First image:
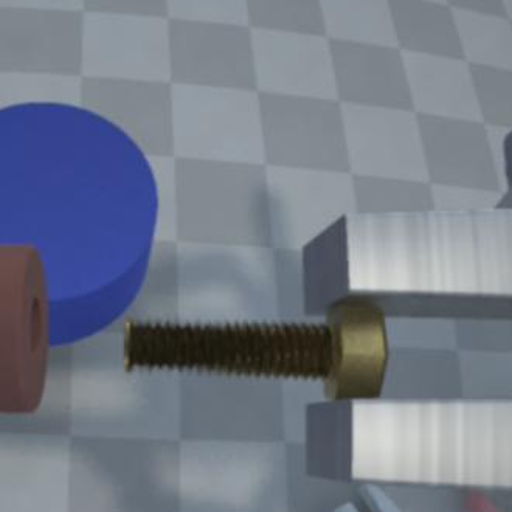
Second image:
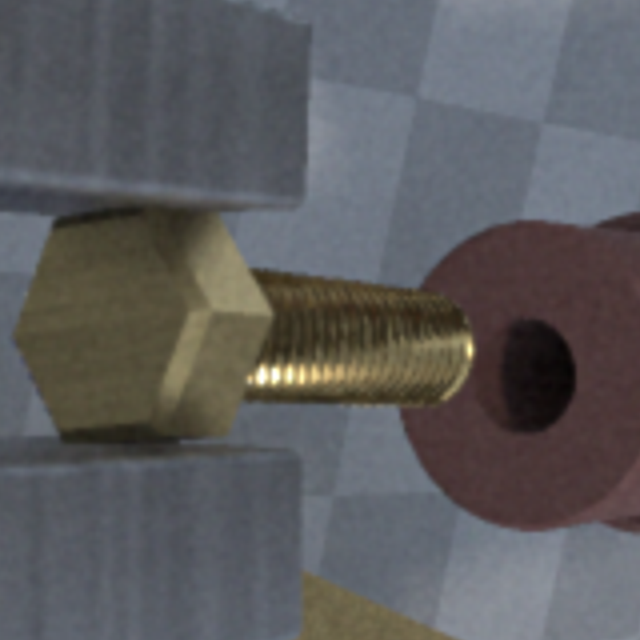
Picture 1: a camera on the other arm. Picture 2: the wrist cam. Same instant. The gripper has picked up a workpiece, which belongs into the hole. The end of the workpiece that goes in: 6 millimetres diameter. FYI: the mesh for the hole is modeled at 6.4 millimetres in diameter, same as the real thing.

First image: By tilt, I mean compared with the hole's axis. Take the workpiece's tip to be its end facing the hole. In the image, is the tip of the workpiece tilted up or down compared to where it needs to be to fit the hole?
up
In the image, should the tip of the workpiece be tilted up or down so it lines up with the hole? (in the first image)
down
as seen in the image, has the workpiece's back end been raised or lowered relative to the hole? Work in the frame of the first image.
it's been lowered.
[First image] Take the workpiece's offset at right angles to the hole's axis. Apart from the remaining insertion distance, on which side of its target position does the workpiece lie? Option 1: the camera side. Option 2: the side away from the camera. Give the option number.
2
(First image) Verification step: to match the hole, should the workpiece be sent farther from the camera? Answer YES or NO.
NO
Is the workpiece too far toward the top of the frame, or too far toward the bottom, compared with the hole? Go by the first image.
Too far toward the bottom
